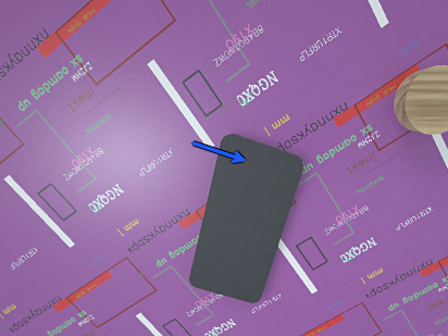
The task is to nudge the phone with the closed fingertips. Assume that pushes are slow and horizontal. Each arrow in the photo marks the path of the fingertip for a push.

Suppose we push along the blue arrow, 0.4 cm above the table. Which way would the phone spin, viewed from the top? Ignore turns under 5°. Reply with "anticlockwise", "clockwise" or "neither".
clockwise
